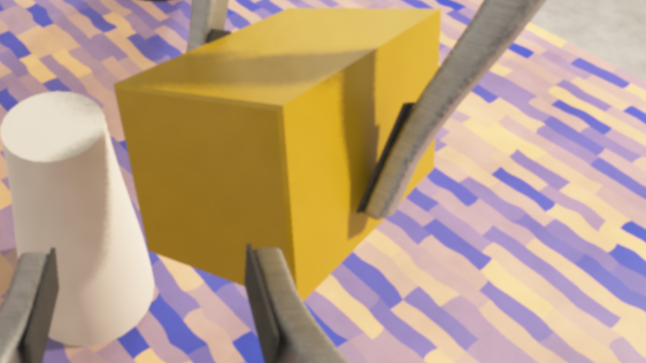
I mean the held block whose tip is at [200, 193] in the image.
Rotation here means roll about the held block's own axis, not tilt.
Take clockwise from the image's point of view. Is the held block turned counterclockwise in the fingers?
yes
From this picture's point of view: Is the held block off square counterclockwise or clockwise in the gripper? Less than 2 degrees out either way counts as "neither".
counterclockwise
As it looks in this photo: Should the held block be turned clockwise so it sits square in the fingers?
yes
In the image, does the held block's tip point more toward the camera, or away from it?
toward
